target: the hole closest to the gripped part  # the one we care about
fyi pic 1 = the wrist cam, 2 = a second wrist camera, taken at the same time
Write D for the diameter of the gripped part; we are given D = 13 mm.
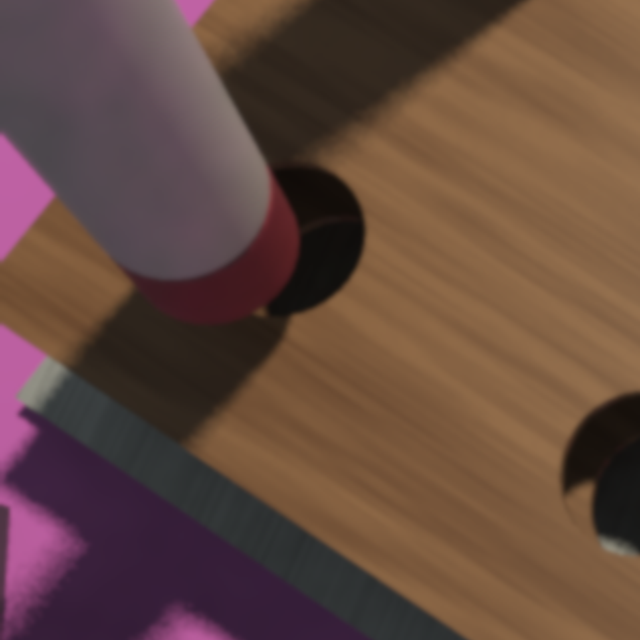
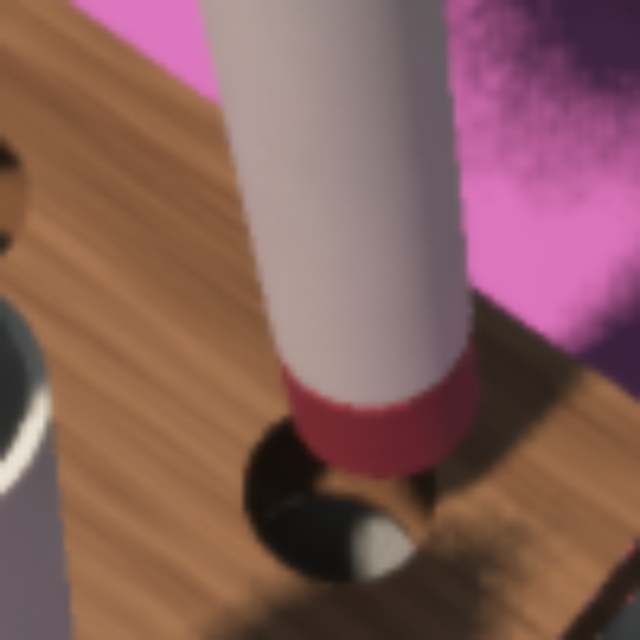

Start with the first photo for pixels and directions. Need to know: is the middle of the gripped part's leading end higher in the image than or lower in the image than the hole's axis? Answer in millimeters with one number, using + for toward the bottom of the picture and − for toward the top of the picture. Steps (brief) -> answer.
Leading end at (216, 249), hole at (284, 237)
Gap along the axis ≈ 9.3 mm
Pushed straight in, it lands at (251, 278)
Its miss has a component of 41.2 px toward the bottom of the picture
Scale that way ≈ 11.46 px/mm
Offset = 41.2 / 11.46 = 3.6 mm
=> 3.6
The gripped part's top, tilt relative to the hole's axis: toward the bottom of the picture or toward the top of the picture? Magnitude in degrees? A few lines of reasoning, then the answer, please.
Leading end at (216, 249)
30 mm back along its center line: (126, 120)
If it were straight, that would be at (74, 129)
The difference has a component of 11.0 px toward the top of the picture
At about 14.29 px/mm, that's 11.0 / 14.29 = 0.8 mm
Its top leans asin(0.8 / 30) = 2° that way, so its leading end points toward the bottom of the picture
=> Up, 2 deg
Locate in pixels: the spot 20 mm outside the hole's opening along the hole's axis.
(208, 166)
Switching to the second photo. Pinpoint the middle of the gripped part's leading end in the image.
(384, 395)
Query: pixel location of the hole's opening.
(339, 490)
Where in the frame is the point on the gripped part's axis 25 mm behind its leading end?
(359, 240)
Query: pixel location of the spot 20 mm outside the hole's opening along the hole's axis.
(351, 376)
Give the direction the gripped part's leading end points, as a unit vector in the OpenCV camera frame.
[0.11, 0.33, 0.94]
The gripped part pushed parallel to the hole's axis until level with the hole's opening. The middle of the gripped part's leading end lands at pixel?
(377, 447)
